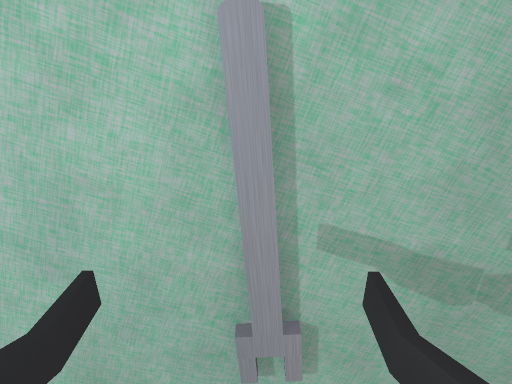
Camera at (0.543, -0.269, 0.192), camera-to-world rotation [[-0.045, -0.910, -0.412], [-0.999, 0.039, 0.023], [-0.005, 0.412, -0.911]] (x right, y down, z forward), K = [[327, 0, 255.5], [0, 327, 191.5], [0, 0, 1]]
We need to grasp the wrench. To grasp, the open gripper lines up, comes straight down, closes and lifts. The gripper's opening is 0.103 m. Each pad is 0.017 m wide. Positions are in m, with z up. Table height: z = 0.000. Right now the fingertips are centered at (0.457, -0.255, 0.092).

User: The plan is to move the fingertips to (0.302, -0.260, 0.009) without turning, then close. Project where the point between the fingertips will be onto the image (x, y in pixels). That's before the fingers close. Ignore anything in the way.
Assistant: (259, 369)

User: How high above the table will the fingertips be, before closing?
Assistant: 0.009 m

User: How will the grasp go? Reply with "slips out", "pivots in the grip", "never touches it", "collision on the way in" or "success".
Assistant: pivots in the grip
